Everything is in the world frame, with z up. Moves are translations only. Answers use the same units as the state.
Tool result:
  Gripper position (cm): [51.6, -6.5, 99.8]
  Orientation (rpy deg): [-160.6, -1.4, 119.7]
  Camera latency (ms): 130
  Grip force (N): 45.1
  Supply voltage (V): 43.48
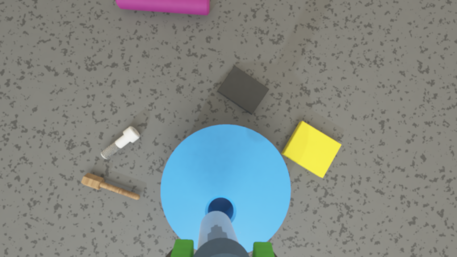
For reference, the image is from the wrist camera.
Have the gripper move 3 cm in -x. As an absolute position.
[48.6, -6.5, 99.8]
